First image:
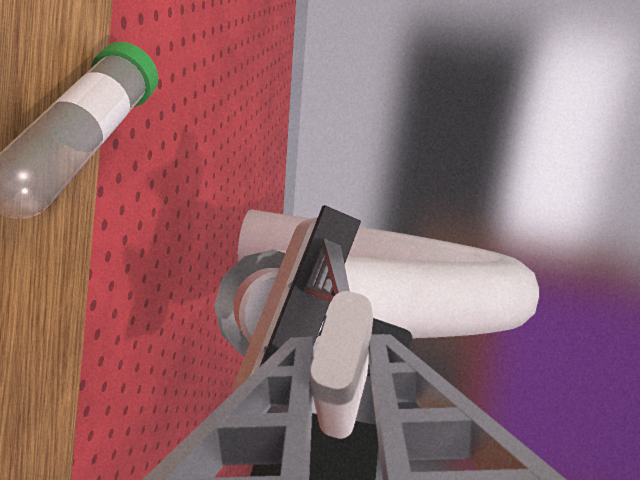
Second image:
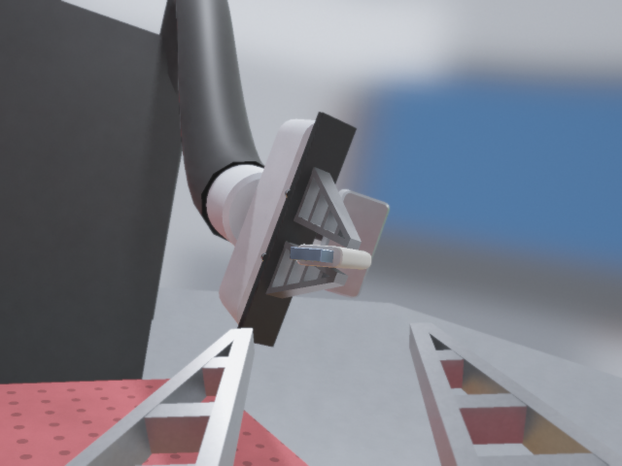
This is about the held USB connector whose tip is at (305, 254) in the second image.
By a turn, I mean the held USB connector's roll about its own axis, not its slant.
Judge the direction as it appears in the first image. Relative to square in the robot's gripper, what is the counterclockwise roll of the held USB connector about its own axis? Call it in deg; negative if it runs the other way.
-18
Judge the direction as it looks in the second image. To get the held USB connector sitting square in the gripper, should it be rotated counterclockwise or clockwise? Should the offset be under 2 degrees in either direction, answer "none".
Clockwise
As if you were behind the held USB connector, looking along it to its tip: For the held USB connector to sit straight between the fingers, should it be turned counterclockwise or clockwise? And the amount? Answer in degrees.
18 degrees counterclockwise
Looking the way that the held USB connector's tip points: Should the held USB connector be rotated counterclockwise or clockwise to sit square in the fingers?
Counterclockwise
